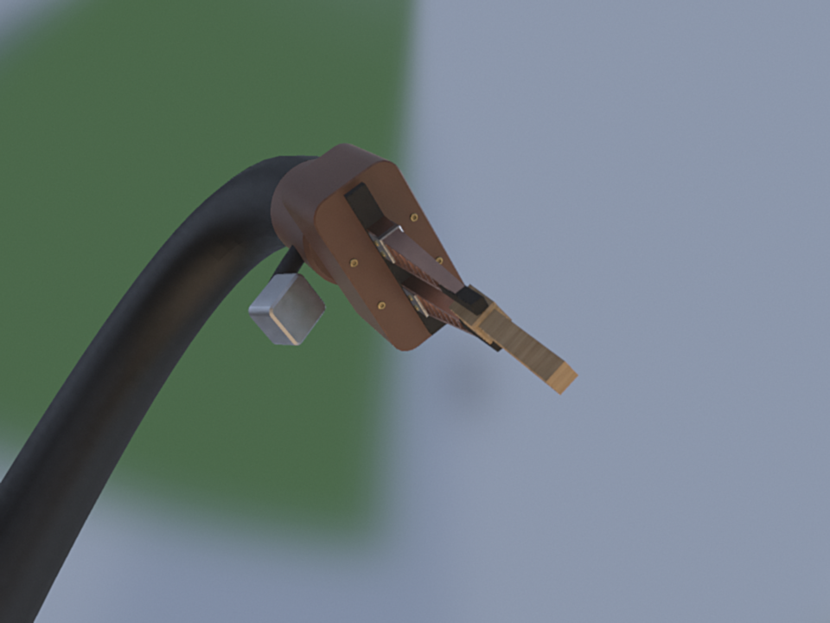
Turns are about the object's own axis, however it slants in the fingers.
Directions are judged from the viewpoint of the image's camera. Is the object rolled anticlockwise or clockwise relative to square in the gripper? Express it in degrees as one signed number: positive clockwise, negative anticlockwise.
-13
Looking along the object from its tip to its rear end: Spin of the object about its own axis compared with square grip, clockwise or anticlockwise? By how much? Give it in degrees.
Anticlockwise, 13°
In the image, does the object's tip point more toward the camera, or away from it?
Toward
